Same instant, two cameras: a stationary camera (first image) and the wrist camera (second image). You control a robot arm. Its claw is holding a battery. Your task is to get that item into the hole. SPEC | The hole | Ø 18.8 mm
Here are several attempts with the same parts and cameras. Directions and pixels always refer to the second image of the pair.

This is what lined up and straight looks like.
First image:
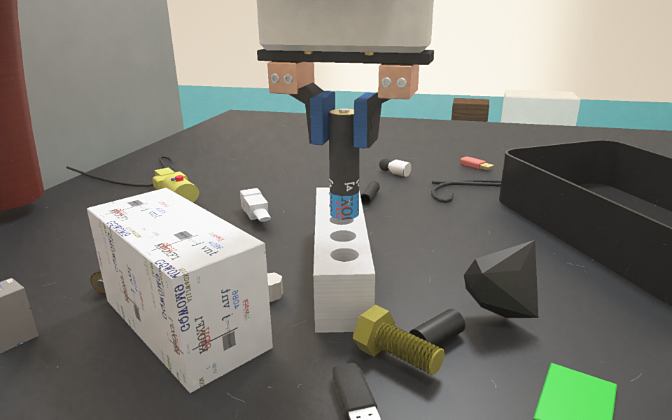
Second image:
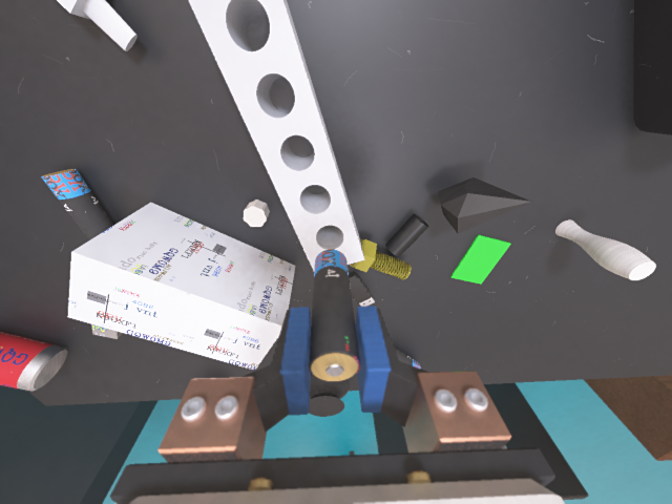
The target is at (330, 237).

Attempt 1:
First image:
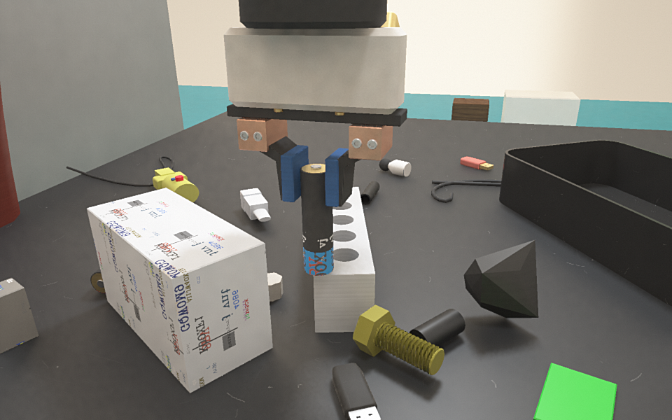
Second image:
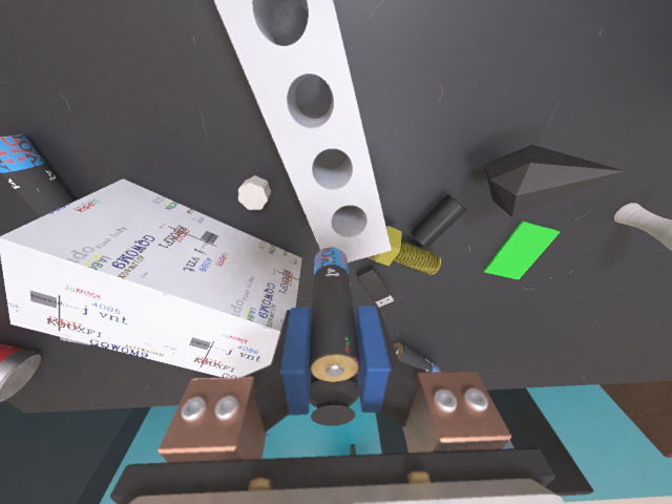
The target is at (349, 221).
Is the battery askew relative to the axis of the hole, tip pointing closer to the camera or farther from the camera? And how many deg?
0°

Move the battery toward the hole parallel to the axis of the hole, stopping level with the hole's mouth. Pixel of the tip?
(330, 259)

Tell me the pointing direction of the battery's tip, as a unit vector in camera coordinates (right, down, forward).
[-0.04, -0.56, 0.83]

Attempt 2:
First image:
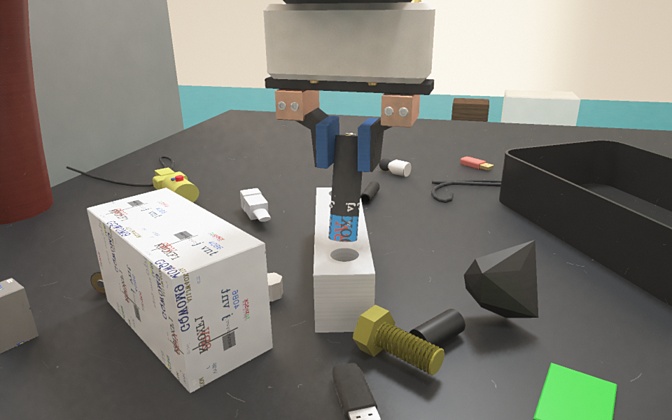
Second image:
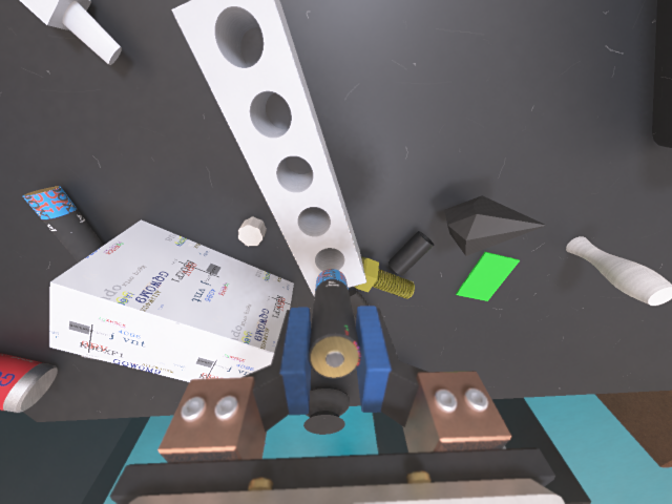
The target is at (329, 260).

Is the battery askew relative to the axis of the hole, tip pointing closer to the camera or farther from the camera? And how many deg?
16° farther

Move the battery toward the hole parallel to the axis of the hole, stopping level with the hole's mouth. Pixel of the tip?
(330, 268)

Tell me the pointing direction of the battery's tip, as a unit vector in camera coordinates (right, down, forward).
[-0.04, -0.27, 0.96]

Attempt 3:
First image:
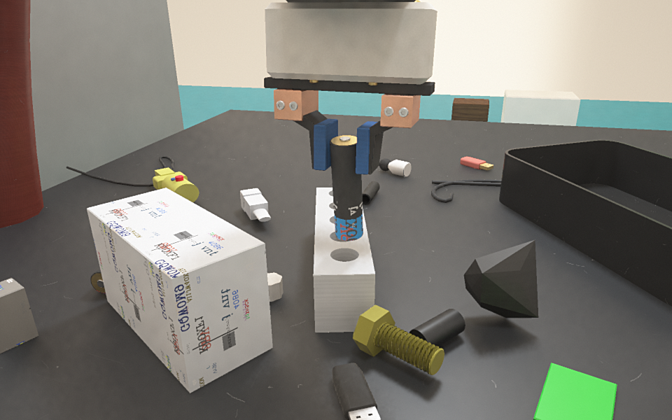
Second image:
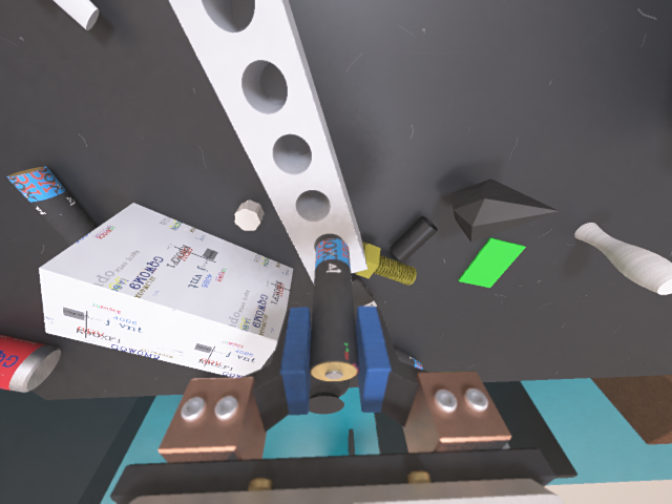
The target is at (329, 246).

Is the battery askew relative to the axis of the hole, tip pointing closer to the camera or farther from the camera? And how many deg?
6° closer

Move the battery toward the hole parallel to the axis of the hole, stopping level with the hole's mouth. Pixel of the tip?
(332, 238)

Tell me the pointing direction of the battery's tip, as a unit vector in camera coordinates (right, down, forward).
[-0.02, -0.67, 0.74]

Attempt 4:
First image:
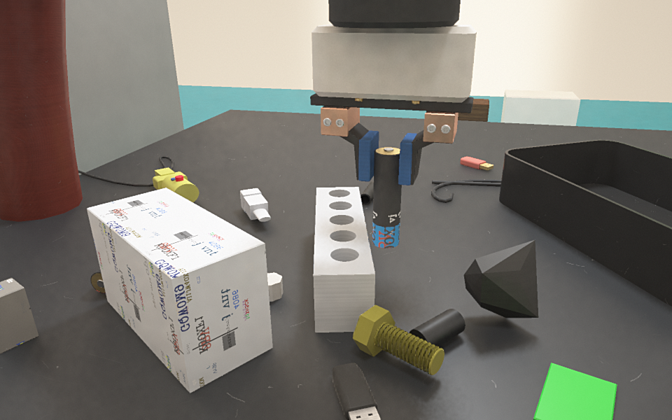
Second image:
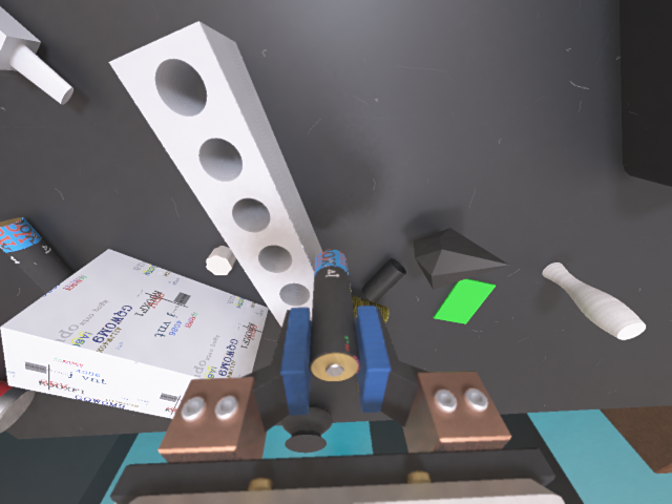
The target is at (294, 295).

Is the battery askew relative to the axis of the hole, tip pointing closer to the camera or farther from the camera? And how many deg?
0°

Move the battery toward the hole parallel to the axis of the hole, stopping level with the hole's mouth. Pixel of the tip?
(330, 262)

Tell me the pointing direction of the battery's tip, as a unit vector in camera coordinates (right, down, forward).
[-0.04, -0.53, 0.84]

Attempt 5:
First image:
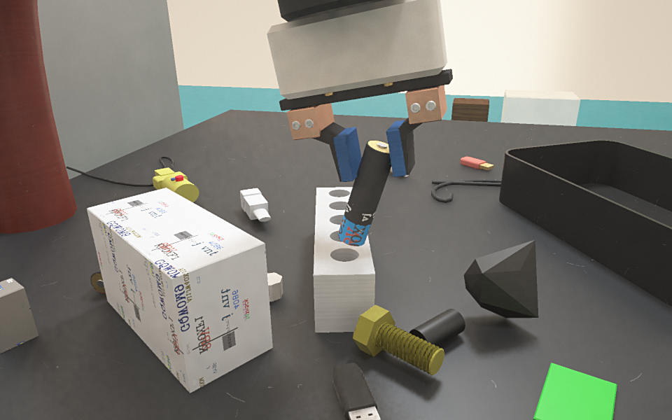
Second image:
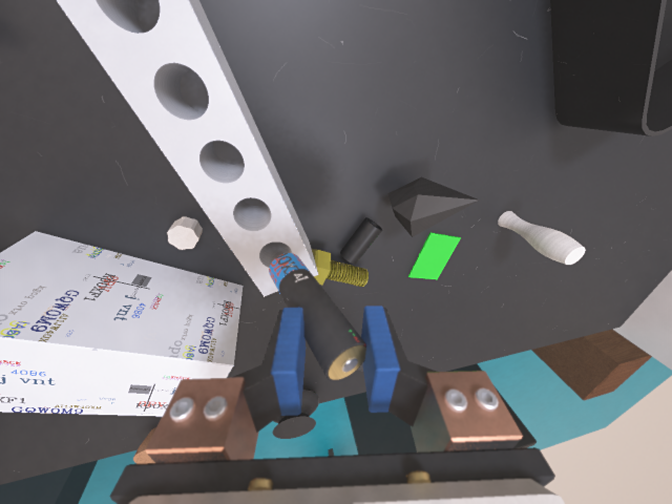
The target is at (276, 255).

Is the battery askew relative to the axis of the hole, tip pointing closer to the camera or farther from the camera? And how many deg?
0°

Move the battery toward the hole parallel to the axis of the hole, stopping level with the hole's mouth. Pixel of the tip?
(283, 254)

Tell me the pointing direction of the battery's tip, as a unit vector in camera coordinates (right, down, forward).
[-0.50, -0.49, 0.72]
